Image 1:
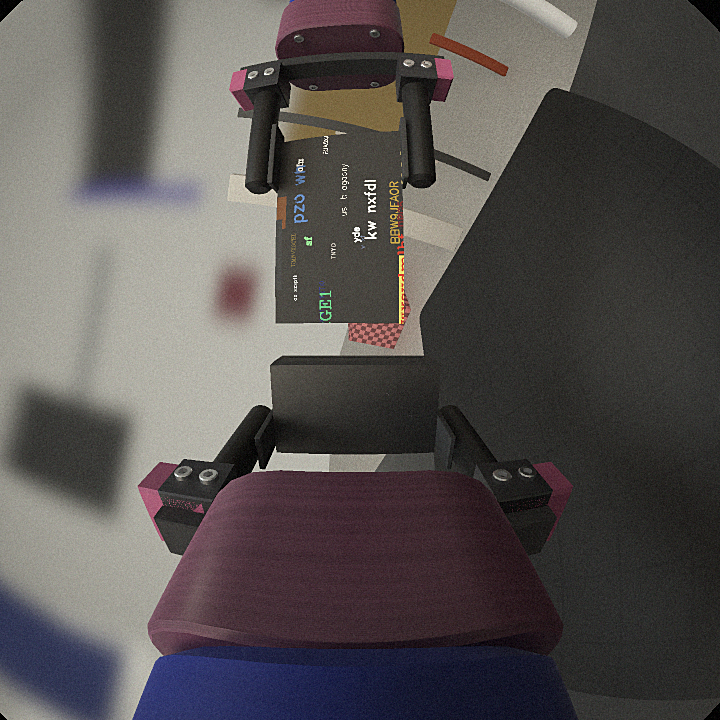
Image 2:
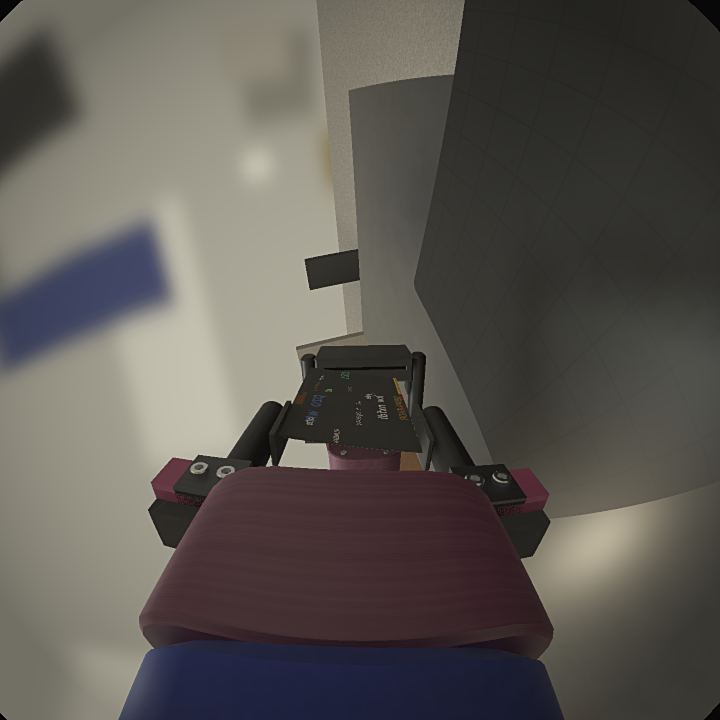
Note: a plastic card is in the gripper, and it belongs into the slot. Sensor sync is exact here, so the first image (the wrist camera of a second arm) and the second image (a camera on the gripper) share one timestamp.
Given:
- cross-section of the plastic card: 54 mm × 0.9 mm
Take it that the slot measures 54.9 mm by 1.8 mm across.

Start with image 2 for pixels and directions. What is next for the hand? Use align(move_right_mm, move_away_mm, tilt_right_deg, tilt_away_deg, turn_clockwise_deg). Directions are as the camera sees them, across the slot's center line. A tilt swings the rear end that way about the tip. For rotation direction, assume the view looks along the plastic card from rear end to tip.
align(7.9, 1.5, 0, 0, -9)

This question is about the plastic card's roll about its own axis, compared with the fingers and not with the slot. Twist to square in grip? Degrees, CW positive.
-6°

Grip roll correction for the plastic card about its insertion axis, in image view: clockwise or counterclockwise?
counterclockwise

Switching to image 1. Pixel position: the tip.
(337, 323)

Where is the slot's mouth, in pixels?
(356, 357)

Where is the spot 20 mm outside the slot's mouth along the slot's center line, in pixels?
(356, 308)

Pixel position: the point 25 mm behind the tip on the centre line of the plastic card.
(337, 262)

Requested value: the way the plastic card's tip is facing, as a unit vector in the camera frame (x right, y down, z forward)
[0.00, 0.98, 0.19]

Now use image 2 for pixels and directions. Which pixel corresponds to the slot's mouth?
(365, 368)

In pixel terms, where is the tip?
(353, 373)

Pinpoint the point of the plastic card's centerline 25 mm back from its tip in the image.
(352, 387)

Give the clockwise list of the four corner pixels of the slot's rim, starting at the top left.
(324, 368), (405, 366), (405, 369), (324, 370)

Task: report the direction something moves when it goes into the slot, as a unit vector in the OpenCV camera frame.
[0.00, -0.29, 0.96]

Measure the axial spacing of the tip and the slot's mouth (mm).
14.0

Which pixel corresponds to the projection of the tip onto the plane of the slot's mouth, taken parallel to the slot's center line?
(353, 366)

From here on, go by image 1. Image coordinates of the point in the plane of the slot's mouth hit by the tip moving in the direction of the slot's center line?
(337, 356)
